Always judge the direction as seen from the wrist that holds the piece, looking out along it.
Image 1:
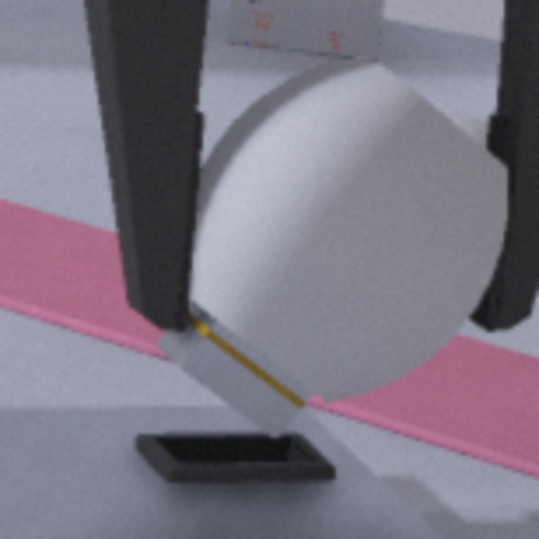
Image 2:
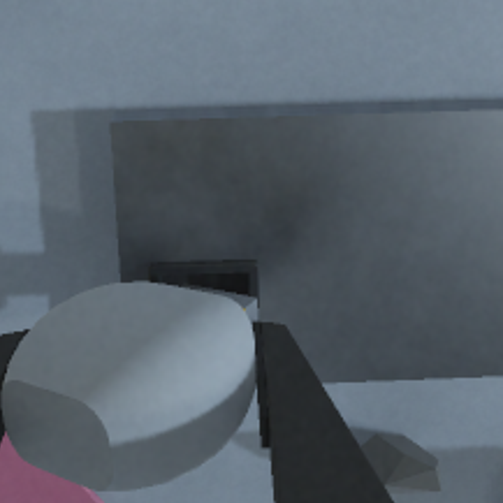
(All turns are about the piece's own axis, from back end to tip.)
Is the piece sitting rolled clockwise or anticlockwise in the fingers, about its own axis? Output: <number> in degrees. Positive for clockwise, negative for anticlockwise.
-4.0
